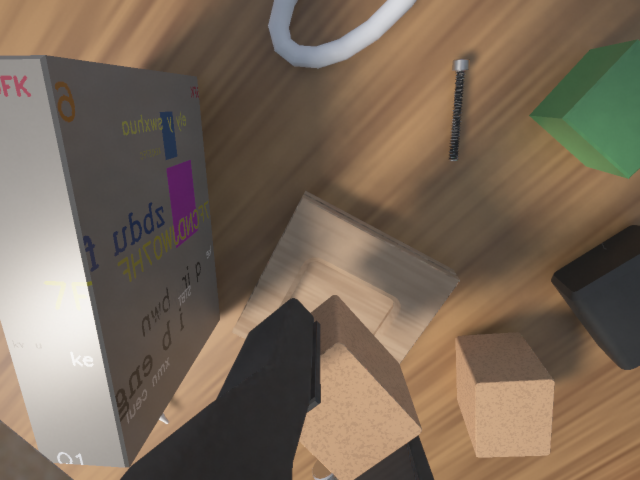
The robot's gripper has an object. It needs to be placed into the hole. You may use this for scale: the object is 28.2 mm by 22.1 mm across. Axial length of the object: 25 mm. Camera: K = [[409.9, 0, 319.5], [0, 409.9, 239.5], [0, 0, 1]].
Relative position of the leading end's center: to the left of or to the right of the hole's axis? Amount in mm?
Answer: 1.2 mm right

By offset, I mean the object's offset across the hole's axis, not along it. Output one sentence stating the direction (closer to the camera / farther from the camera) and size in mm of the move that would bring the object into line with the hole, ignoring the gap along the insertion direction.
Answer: Move it 0.7 mm farther from the camera.

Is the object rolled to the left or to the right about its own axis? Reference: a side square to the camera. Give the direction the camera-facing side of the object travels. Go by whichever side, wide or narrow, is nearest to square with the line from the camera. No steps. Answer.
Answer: Left

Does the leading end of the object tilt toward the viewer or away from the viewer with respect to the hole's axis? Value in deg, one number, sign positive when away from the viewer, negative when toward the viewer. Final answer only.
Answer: 5

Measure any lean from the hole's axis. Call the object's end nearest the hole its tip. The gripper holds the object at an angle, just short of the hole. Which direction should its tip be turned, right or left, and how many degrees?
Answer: Right, 4 degrees

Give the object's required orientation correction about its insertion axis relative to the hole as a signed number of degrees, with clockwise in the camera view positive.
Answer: -22°

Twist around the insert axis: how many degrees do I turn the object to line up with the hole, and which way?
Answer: 22°, counterclockwise
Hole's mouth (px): (336, 312)
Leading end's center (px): (337, 354)
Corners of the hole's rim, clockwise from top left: (312, 260), (397, 304), (359, 361), (278, 320)
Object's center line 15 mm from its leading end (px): (340, 387)
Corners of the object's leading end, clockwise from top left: (272, 342), (335, 292), (401, 365), (339, 411)
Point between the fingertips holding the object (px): (334, 383)
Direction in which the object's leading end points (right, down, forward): [0.00, -0.25, 0.97]
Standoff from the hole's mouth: 23.9 mm
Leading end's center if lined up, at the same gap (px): (332, 356)
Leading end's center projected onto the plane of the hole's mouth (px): (340, 311)
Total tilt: 6 degrees
